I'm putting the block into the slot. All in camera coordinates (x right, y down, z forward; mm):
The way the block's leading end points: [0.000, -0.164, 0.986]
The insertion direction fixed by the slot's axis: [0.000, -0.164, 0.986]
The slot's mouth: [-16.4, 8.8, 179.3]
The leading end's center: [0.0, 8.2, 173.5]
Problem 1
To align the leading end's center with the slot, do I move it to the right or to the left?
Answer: Left

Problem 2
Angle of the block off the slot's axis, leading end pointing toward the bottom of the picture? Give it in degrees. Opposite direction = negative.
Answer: 0

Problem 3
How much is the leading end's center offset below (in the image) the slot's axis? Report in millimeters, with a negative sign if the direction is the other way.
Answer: -1.5

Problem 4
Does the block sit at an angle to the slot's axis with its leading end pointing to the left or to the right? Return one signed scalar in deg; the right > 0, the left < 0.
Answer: 0
